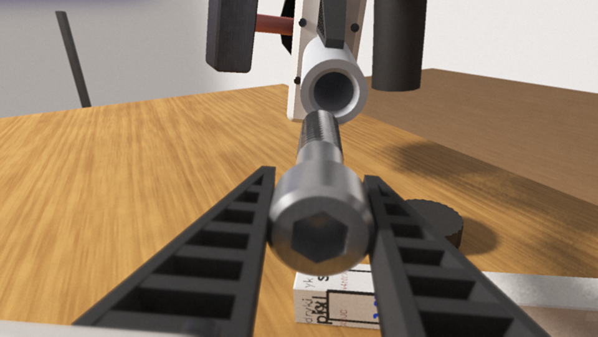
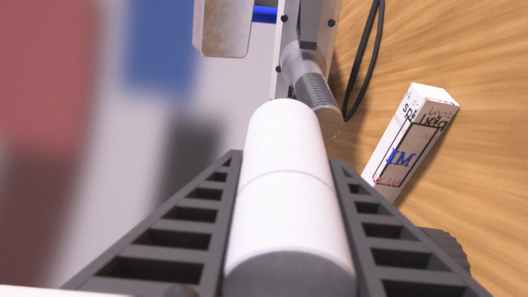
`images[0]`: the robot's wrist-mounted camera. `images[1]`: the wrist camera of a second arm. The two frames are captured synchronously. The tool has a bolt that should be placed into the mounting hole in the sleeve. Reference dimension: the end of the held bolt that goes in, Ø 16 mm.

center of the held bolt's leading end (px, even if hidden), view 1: (319, 127)
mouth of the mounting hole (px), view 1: (333, 93)
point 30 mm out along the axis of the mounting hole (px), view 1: (339, 119)
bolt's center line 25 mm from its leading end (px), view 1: (319, 149)
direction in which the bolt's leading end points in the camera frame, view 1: [0.06, -0.41, 0.91]
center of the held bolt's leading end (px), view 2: (323, 124)
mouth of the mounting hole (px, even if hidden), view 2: (283, 131)
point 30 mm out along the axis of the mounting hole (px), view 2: (283, 101)
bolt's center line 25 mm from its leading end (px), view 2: (313, 97)
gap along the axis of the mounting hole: 1.0 mm
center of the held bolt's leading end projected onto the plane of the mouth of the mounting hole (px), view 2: (323, 125)
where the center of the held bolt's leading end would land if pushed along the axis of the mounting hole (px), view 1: (319, 126)
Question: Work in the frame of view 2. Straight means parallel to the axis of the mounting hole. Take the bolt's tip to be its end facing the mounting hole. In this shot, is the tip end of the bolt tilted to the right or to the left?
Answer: It's tilted to the right.
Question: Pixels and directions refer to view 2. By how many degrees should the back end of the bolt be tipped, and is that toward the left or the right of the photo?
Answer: 3°, toward the right.
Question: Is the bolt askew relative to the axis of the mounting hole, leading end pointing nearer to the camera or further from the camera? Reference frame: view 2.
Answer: further
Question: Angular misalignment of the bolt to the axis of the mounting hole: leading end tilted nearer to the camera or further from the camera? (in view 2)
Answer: further
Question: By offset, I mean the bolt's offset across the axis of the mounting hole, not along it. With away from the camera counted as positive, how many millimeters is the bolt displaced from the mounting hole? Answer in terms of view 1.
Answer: 13.2 mm
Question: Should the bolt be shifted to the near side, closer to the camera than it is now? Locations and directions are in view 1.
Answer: Yes
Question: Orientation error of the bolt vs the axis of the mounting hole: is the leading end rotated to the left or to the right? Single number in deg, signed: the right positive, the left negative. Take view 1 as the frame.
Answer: +1
